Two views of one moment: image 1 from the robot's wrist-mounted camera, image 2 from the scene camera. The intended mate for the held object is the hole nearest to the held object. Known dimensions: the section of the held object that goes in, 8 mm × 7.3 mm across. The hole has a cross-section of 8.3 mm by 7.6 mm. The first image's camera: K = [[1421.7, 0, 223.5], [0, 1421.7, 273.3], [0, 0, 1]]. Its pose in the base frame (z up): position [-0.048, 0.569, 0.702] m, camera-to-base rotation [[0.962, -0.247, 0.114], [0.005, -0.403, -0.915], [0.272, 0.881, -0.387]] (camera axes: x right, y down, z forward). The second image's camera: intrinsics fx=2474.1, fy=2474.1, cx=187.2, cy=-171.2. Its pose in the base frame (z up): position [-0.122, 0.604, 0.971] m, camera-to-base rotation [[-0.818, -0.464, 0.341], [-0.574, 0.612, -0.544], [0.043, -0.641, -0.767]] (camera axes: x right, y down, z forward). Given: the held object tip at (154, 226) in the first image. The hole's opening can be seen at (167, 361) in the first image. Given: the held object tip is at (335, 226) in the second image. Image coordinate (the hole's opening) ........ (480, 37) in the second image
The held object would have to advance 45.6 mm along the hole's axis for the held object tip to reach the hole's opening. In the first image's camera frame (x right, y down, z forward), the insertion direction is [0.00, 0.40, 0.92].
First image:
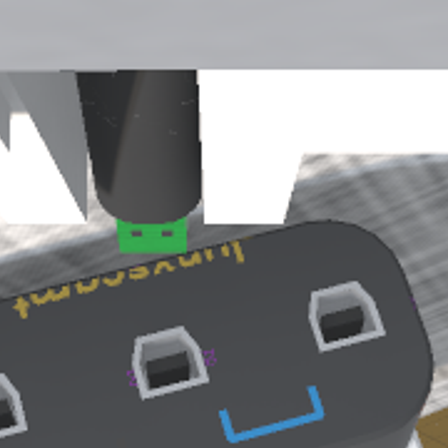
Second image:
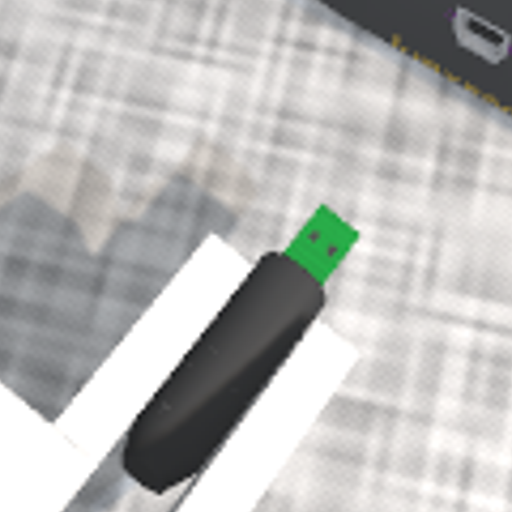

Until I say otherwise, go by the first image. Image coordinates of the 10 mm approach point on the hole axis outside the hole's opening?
(165, 337)

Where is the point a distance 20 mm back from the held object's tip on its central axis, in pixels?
(147, 146)

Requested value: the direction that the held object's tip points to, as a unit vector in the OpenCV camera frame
[-0.01, 0.40, 0.92]

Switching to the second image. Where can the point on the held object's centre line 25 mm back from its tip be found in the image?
(247, 339)

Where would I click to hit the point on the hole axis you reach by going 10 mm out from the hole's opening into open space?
(450, 76)

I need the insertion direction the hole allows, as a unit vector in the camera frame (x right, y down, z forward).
[0.57, -0.61, 0.54]

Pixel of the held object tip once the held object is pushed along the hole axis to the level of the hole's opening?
(480, 39)

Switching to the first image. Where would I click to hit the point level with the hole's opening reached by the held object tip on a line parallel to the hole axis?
(166, 357)

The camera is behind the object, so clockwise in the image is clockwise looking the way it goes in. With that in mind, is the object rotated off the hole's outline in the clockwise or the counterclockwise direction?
It's rotated off in the clockwise direction.

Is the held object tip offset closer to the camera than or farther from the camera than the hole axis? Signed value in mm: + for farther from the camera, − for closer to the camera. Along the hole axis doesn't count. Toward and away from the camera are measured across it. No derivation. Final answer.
0.6
